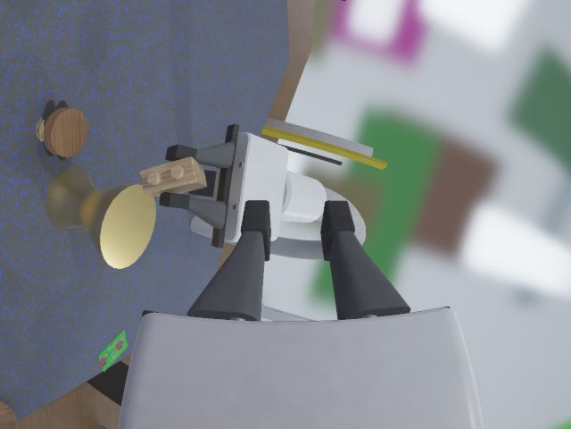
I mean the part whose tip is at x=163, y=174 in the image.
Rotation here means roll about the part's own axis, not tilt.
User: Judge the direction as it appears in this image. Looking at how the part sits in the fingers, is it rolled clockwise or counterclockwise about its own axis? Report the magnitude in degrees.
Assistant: Counterclockwise, 20°
